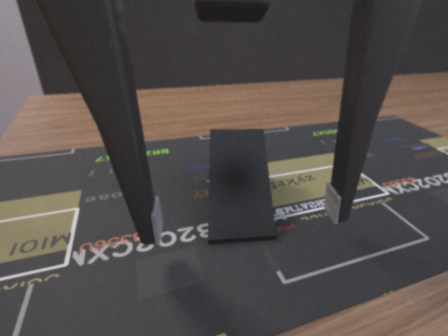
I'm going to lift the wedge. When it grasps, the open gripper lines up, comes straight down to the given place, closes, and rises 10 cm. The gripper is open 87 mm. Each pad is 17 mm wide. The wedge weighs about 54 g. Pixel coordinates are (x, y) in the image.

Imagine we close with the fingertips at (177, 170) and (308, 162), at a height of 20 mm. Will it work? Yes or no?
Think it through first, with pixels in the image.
Way in: clear.
The fingers overlap it by 12 mm from their tips.
Width at the pads: 37 mm
Once gripped, the pads press on it head-on.
Weight: about 54 g
Center of mass: (239, 178), 4 mm horizontally from the middle of where it's gripped
The pads can hold that.
Answer: Yes
